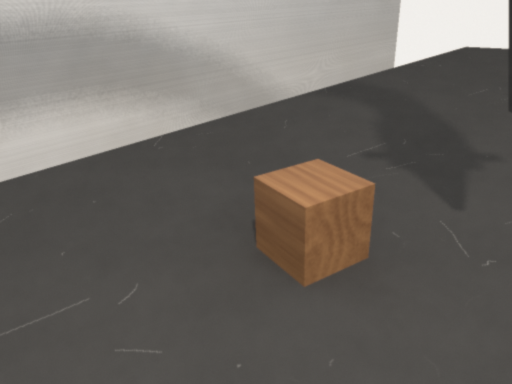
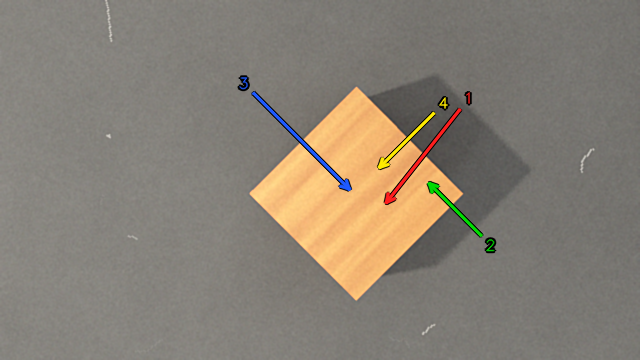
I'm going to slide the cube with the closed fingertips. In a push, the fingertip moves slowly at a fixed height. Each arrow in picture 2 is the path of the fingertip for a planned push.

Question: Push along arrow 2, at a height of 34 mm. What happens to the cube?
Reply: It slides, and turns counterclockwise by about 20° (seen from above).
